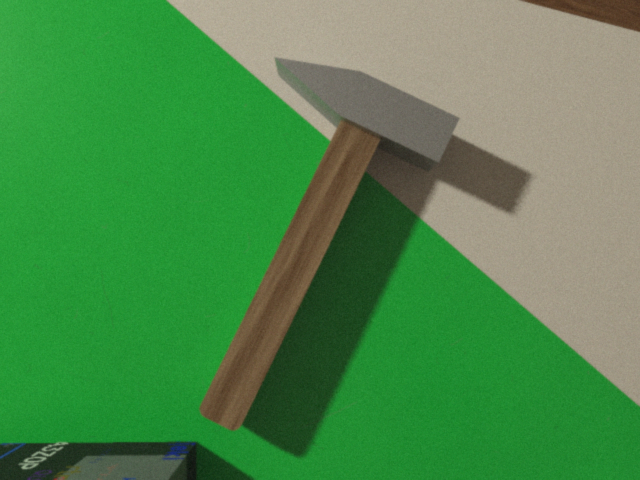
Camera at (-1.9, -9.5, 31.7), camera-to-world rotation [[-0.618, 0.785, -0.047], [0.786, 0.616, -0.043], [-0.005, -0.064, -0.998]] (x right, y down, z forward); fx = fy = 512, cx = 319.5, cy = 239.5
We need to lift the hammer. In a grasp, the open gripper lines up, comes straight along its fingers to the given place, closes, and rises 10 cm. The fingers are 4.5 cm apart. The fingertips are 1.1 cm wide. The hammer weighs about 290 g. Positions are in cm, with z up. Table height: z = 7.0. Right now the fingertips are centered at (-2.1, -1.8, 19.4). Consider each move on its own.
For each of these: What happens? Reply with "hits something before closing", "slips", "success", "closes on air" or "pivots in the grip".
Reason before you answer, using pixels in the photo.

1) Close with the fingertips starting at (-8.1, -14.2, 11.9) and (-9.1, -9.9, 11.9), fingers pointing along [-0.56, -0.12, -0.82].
Open fingertips: (325, 73) and (428, 121)
Their height above the table: 4.9 cm
Way in: clear.
Between the pads: nothing. They close 2.9 cm short of it.
Answer: closes on air

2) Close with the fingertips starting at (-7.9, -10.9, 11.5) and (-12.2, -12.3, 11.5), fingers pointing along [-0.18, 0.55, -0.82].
Open fingertips: (388, 132) and (425, 30)
Their height above the table: 4.5 cm
Way in: clear.
Between the pads: nothing. They close 2.4 cm short of it.
Answer: closes on air
